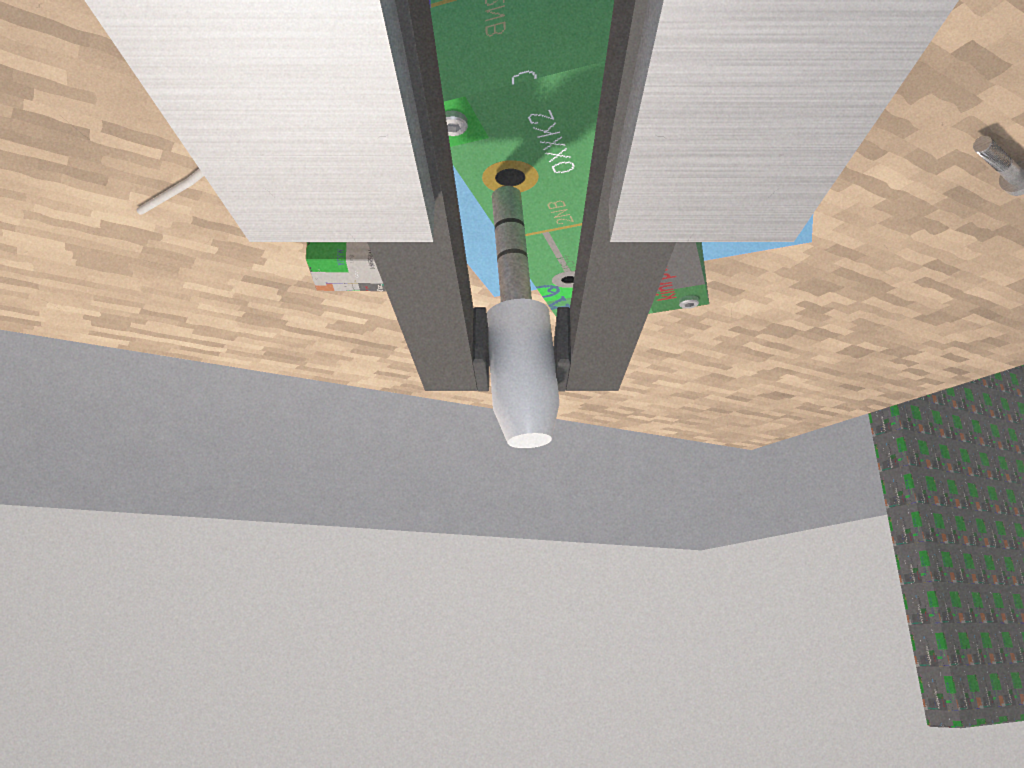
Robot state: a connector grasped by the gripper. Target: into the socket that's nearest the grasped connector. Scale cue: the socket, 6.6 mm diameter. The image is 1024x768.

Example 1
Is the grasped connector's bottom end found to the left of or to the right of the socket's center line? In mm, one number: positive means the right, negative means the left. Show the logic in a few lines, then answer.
Tip at (506, 191), socket at (510, 177)
Gap along the axis ≈ 3.6 mm
Pushed straight in, it lands at (505, 177)
Its miss has a component of 4.7 px to the left
Scale that way ≈ 4.62 px/mm
Offset = 4.7 / 4.62 = 1.0 mm
Final answer: -1.0
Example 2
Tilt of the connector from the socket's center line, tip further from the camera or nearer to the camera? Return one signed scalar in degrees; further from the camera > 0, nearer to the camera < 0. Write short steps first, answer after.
If it were straight, the connector would be seen about 56° from end-on
It's seen about 53° from end-on
Its rear end leans 56 - 53 = 3° nearer to the camera, so its tip points further from the camera
Final answer: 3
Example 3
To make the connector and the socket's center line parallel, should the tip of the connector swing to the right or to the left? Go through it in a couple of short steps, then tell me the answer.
Tip at (506, 191)
50 mm back along its center line: (526, 407)
If it were straight, that would be at (512, 413)
The difference has a component of 14.4 px to the right
At about 5.22 px/mm, that's 14.4 / 5.22 = 2.8 mm
Its rear end leans asin(2.8 / 50) = 3° that way, so its tip points to the left
Final answer: Right
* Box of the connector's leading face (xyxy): [495, 185, 516, 198]
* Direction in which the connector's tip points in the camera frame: [-0.09, -0.92, 0.39]
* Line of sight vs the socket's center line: 55°
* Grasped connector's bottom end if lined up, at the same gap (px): (510, 191)
